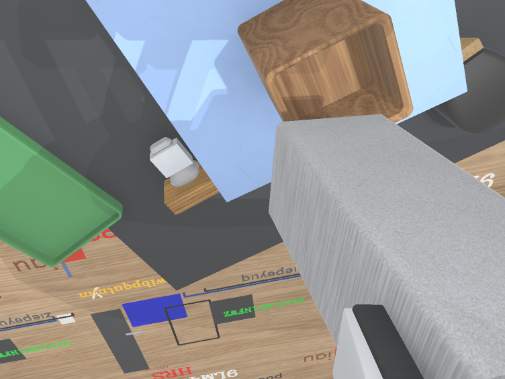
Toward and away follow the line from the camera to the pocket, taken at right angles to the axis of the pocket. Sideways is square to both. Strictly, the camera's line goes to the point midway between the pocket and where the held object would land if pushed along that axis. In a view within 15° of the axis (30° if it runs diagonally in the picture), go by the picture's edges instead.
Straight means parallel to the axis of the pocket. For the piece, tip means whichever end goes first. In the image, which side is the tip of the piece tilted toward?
Left

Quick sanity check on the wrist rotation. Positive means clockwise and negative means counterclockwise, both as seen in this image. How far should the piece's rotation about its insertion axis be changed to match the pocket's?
-29°

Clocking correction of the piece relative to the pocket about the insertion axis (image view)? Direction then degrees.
CCW 29 deg

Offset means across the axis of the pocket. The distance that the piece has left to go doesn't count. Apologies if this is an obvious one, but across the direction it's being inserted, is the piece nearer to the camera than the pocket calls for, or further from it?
further

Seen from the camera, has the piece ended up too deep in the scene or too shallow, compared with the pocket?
Too deep

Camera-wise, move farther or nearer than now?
Nearer

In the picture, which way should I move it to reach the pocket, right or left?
right

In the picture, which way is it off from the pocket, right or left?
left

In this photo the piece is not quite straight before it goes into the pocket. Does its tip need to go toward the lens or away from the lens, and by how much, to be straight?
Toward the lens, 2°

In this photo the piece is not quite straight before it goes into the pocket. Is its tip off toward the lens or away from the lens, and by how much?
Away from the lens, 2°
